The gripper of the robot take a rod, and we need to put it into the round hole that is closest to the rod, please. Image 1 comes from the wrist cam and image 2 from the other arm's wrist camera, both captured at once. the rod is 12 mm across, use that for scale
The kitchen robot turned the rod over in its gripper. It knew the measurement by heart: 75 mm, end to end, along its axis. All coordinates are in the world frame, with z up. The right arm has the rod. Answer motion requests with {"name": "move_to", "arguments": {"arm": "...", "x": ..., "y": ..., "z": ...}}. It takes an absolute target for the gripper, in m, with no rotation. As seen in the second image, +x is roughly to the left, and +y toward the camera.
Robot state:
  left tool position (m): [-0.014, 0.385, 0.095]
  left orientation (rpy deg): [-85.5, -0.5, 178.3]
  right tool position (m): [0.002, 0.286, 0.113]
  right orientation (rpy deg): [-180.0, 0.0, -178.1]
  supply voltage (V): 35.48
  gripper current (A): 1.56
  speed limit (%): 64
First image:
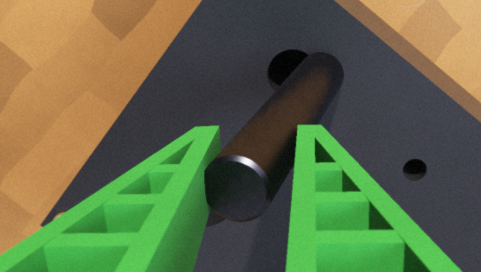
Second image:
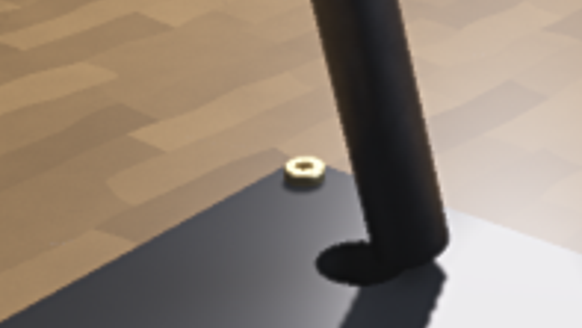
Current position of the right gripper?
[0.002, 0.286, 0.113]
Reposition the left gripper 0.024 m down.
{"name": "move_to", "arguments": {"arm": "left", "x": -0.014, "y": 0.385, "z": 0.071}}
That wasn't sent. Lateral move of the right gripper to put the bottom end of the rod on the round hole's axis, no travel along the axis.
{"name": "move_to", "arguments": {"arm": "right", "x": 0.010, "y": 0.287, "z": 0.113}}
